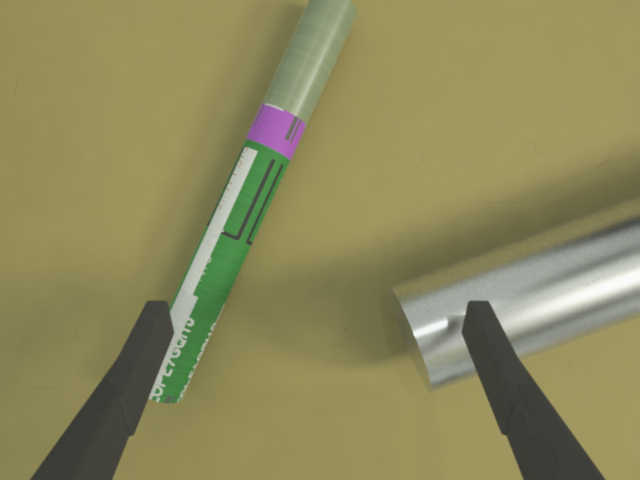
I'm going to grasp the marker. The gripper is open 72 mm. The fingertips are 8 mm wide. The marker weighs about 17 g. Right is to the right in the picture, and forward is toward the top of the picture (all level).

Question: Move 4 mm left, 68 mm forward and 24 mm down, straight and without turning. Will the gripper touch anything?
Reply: No
